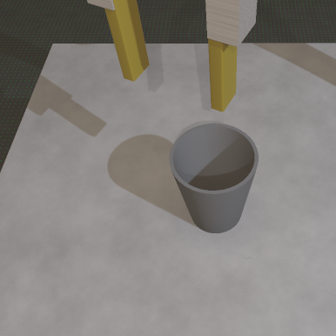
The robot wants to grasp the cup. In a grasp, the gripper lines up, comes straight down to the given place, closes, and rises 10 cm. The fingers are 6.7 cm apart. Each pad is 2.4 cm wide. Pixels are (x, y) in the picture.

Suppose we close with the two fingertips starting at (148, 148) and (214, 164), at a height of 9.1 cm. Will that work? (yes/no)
yes
